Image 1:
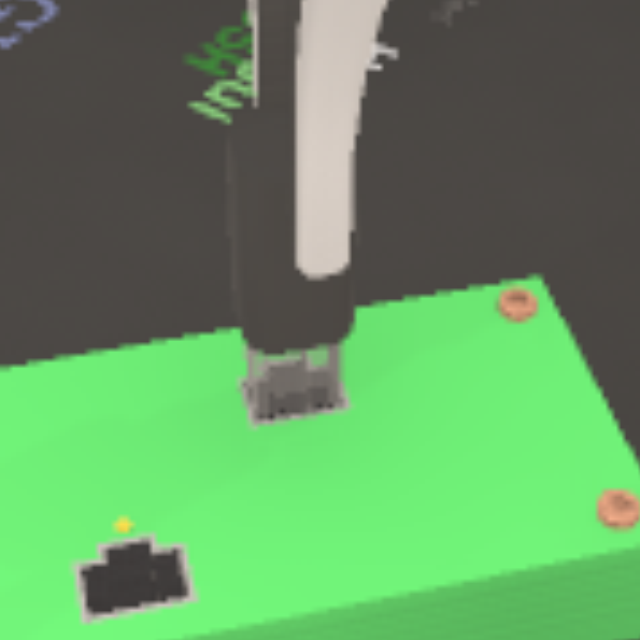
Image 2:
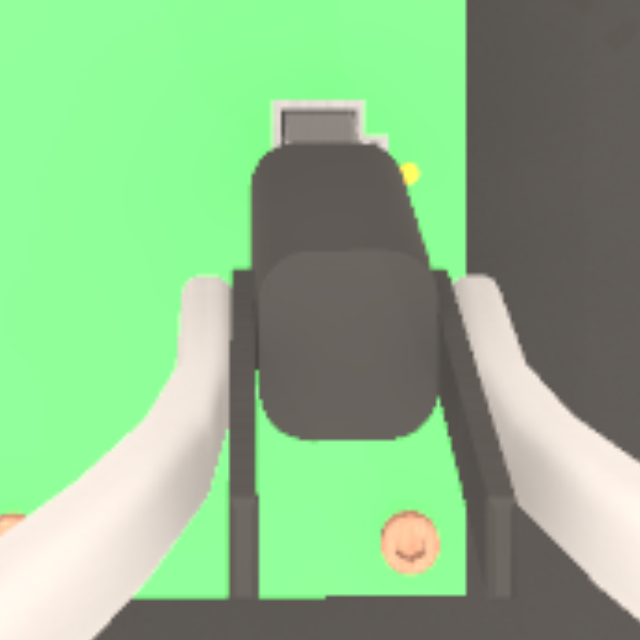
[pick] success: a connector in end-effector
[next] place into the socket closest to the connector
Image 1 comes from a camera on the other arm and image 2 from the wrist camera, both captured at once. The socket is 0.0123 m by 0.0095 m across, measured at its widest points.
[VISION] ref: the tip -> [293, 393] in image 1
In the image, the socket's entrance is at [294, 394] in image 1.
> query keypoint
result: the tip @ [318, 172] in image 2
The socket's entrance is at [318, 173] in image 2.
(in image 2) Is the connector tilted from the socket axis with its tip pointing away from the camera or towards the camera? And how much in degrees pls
0 degrees
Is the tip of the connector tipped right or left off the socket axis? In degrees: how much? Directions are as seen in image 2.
0 degrees
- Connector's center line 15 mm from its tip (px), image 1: [292, 315]
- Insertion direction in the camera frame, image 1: [0.01, 0.71, 0.71]
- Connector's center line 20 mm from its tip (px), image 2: [330, 241]
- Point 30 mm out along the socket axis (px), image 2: [337, 283]
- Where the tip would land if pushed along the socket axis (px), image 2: [318, 172]
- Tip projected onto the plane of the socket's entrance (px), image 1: [293, 394]
